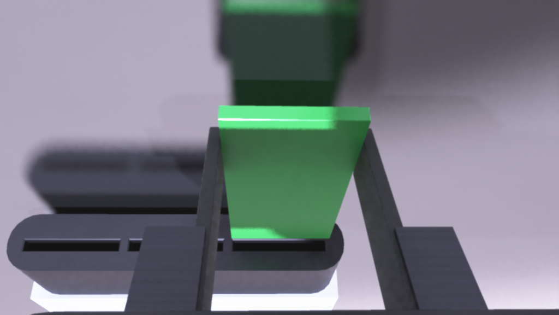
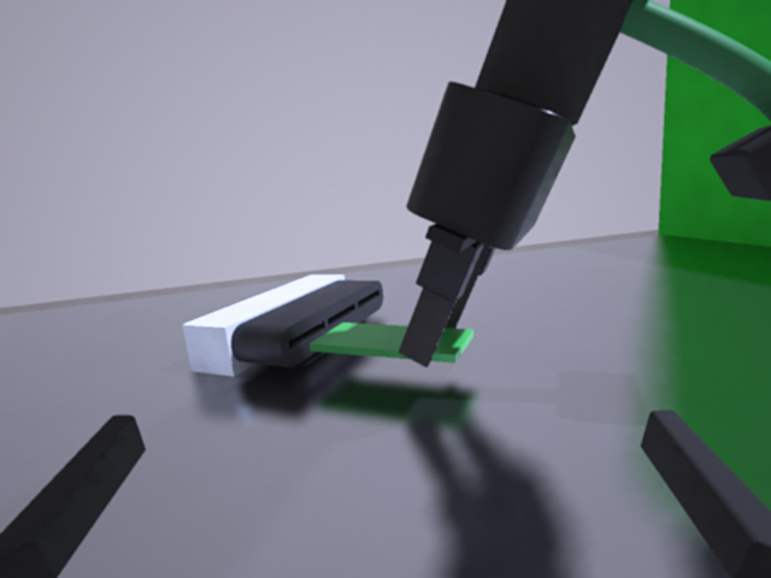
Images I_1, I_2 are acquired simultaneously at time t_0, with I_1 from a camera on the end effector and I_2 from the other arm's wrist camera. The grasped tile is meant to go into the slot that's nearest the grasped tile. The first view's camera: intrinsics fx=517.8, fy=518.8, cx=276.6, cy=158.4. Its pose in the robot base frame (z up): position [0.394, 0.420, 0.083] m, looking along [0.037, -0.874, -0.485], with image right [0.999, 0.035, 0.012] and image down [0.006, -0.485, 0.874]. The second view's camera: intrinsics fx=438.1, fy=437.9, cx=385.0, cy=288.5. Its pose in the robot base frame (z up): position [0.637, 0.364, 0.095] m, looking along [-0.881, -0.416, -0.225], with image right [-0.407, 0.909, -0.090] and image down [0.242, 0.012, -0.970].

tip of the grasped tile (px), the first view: [280, 233]
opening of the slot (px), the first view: [279, 245]
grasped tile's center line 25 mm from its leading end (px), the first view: [283, 210]
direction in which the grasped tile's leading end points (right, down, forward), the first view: [-0.04, 0.49, 0.87]
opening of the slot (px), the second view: [308, 334]
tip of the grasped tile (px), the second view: [327, 335]
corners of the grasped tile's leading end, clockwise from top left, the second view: [309, 343], [342, 322], [343, 329], [310, 350]
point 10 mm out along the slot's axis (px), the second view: [320, 335]
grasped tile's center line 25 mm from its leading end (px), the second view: [360, 338]
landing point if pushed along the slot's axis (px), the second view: [308, 334]
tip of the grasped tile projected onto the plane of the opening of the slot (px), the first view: [279, 245]
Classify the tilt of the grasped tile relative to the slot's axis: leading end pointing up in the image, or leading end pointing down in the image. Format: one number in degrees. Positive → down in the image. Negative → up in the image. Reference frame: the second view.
0
